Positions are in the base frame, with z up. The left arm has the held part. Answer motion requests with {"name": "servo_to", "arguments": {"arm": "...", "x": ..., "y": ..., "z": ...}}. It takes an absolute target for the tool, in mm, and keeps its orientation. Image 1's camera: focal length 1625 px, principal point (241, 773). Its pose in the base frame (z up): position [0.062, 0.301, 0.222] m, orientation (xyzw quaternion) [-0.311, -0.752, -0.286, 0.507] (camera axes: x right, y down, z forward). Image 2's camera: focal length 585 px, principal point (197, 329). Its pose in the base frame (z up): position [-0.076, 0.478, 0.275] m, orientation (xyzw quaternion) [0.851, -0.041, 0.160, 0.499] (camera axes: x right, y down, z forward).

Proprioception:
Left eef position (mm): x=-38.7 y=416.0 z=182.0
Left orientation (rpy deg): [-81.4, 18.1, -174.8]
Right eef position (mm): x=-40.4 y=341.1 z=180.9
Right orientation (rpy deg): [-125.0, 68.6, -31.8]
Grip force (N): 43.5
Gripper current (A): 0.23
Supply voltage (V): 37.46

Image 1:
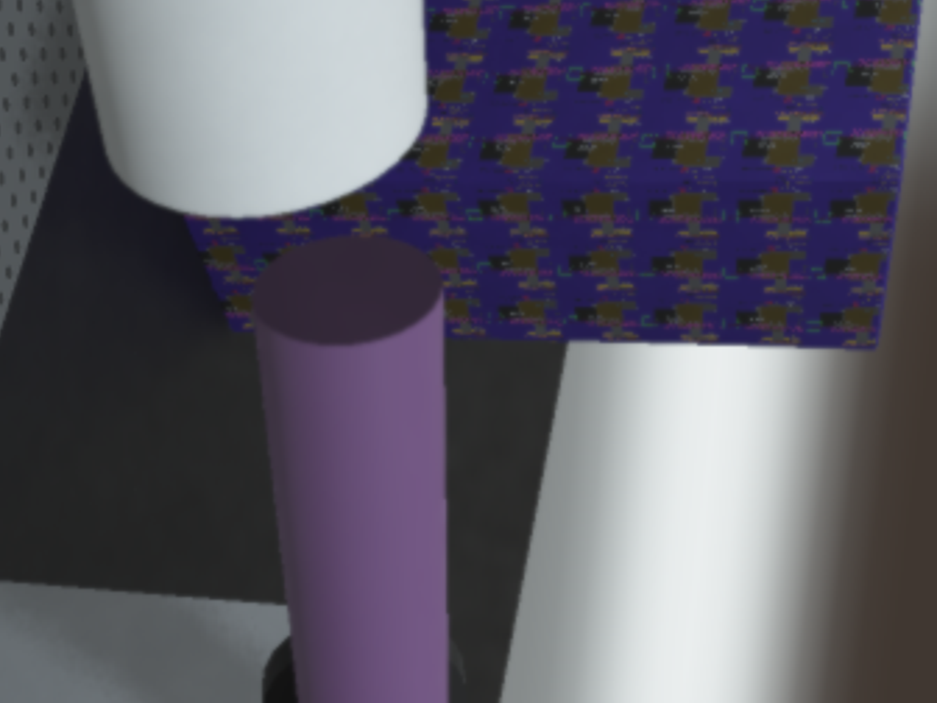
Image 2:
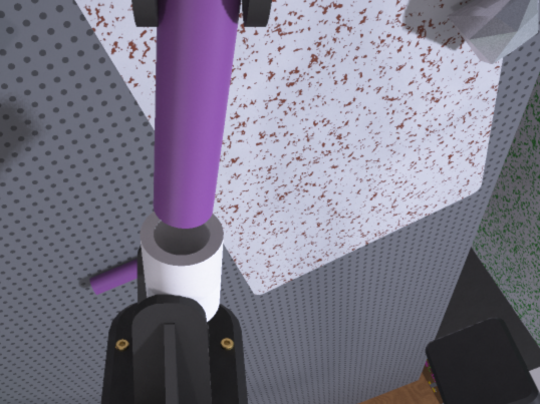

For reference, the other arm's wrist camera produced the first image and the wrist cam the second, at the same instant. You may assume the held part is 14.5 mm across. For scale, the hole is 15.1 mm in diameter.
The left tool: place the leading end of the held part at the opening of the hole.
{"name": "servo_to", "arguments": {"arm": "left", "x": -36.9, "y": 401.2, "z": 178.5}}
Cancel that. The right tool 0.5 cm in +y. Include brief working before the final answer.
Now at x=-40.4 y=341.1 z=180.9
Move by x=0.0 y=5.0 z=0.0
x: -40.4 + 0.0 = -40.4
y: 341.1 + 5.0 = 346.1
z: 180.9 + 0.0 = 180.9
=> {"name": "servo_to", "arguments": {"arm": "right", "x": -40.4, "y": 346.1, "z": 180.9}}
